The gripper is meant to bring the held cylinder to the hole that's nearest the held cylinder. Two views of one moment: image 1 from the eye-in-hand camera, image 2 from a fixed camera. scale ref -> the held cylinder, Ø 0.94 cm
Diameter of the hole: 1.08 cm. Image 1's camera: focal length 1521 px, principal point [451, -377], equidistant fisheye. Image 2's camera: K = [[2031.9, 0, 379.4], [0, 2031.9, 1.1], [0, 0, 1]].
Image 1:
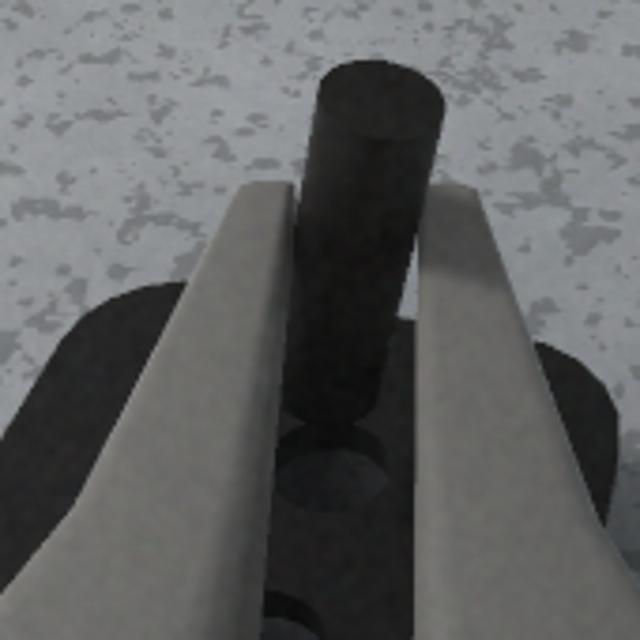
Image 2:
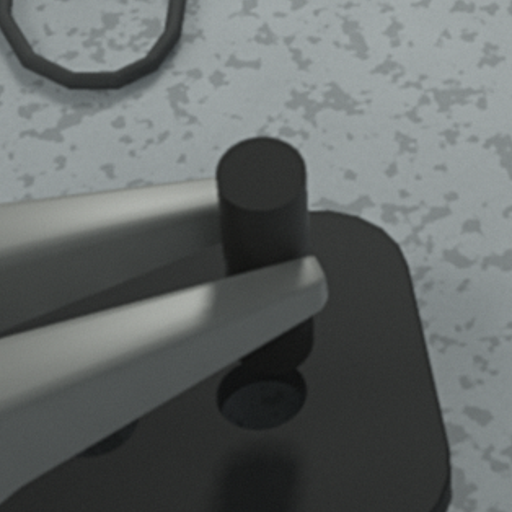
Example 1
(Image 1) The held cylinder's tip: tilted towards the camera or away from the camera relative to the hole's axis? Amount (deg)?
Away, 2°
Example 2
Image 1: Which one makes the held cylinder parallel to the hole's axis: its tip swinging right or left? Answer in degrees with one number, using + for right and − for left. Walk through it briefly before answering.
Tip at [323, 385]
30 mm back along its center line: [377, 121]
If it were straight, that would be at [304, 114]
The difference has a component of 71.8 px right
At about 13.66 px/mm, that's 71.8 / 13.66 = 5.3 mm
Its back end leans asin(5.3 / 30) = 10° that way, so its tip points left
Answer: 10
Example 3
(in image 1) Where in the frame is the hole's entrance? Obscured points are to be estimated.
[328, 465]
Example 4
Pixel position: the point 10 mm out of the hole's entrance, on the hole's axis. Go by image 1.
[322, 392]
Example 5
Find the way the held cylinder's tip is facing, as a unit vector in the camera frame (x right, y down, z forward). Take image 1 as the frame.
[-0.18, 0.93, 0.33]
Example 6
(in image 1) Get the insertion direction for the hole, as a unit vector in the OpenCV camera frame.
[0.00, 0.94, 0.33]
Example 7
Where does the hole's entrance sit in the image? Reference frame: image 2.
[261, 393]
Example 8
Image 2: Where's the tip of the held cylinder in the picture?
[273, 339]
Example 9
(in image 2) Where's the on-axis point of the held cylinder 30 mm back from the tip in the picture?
[262, 185]
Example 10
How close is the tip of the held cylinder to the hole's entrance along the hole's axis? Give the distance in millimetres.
8.4 mm
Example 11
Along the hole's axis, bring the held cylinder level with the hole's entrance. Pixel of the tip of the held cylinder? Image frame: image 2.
[279, 386]
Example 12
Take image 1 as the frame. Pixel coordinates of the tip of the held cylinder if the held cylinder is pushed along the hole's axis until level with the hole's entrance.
[328, 445]
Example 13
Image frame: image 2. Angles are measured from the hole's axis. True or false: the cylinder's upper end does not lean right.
false
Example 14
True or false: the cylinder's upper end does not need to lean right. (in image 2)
true
